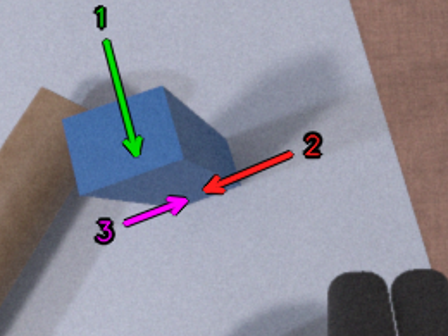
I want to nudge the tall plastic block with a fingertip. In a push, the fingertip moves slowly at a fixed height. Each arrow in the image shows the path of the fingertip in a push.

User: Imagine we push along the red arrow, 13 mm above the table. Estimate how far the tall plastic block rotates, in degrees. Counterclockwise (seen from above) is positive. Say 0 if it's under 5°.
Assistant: -58
